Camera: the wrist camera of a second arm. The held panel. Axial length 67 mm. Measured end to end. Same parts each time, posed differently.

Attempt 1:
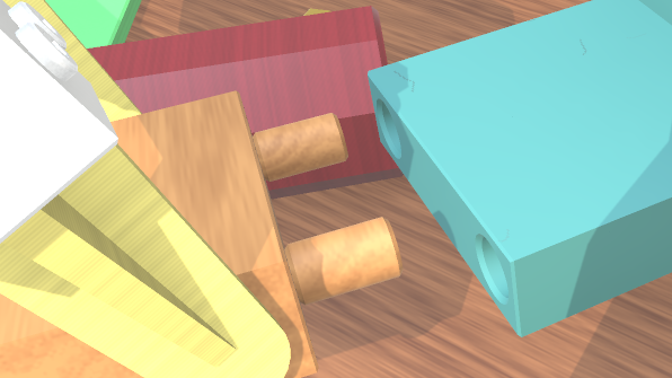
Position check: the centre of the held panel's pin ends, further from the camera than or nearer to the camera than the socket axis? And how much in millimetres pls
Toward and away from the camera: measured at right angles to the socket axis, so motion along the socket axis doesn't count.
Further, 0.3 mm

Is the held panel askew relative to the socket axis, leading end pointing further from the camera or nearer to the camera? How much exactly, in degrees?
Nearer, 5°

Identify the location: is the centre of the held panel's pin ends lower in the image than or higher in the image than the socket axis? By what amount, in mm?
Higher, 4.7 mm
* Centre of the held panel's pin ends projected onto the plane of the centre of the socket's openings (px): [424, 163]
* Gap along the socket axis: 9.5 mm

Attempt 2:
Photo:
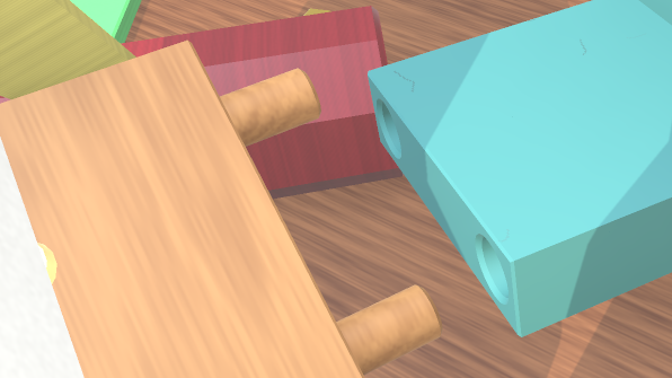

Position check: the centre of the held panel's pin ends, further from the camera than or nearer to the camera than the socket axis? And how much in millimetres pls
Nearer, 0.6 mm

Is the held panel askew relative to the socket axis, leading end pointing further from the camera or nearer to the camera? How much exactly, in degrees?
Further, 3°

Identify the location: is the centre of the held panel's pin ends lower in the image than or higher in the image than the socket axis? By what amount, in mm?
Higher, 2.9 mm
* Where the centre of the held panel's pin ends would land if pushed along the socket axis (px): [429, 174]
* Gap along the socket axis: 9.9 mm

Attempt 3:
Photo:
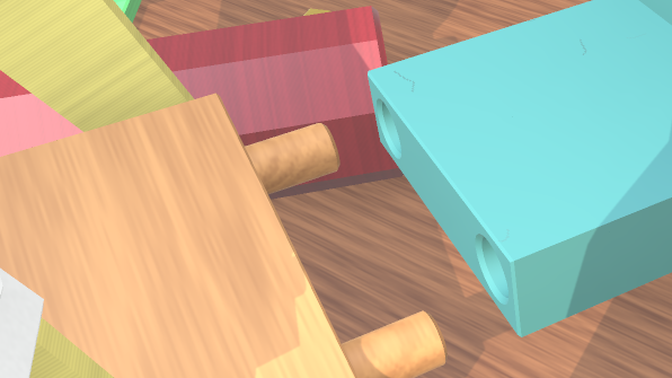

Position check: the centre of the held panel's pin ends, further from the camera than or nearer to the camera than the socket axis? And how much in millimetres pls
Further, 3.2 mm

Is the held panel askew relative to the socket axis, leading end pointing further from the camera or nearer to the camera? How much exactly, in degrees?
Further, 2°

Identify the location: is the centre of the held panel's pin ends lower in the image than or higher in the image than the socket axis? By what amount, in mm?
Lower, 3.1 mm
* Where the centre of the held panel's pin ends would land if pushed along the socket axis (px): [438, 213]
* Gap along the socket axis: 9.5 mm

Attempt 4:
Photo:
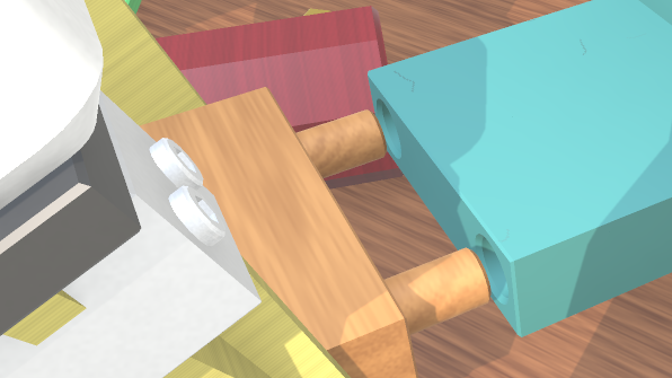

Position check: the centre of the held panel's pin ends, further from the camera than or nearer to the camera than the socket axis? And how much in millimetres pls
0.0 mm

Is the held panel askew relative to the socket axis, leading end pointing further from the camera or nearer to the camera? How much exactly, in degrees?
0°

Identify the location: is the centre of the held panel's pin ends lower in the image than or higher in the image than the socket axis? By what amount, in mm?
0.0 mm
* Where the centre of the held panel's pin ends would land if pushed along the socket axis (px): [435, 192]
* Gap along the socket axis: 1.8 mm

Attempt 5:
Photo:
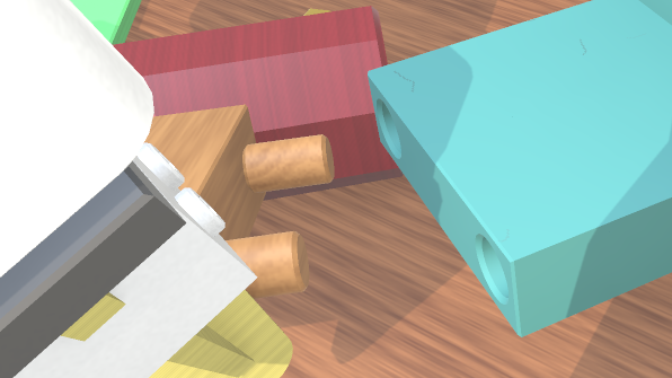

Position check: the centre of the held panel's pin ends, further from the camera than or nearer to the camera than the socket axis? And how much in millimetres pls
Further, 5.9 mm

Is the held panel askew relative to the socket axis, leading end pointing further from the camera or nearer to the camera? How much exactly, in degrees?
Nearer, 17°

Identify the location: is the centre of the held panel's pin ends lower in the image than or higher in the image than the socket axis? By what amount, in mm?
Higher, 4.6 mm
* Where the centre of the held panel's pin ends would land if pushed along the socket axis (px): [417, 168]
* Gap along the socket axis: 16.3 mm

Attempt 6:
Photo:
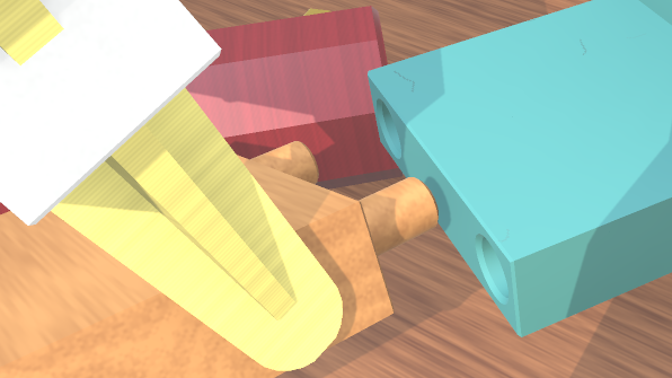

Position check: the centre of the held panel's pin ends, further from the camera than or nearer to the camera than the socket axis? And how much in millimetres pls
Further, 12.5 mm

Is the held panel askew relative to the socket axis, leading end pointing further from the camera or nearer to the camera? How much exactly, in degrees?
Further, 12°

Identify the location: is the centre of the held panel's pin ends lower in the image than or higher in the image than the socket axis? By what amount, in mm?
Higher, 5.9 mm
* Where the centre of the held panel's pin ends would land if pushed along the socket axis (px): [405, 163]
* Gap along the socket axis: 7.7 mm

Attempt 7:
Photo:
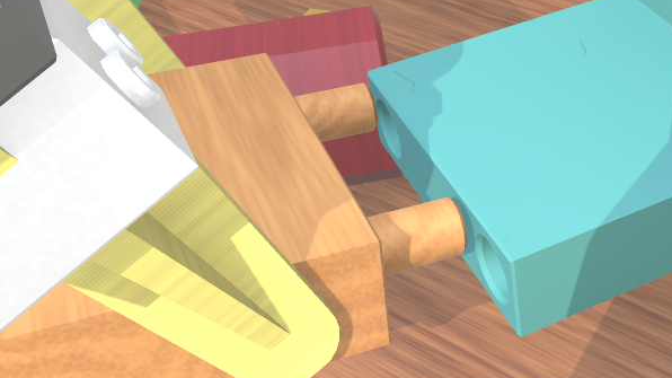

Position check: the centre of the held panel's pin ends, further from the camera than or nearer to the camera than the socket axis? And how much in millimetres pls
Further, 3.6 mm

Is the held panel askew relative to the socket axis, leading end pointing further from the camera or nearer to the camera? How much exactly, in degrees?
Further, 2°

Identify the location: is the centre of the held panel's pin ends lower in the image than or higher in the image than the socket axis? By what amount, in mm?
Higher, 6.1 mm
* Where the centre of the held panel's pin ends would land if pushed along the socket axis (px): [416, 157]
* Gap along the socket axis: 1.1 mm
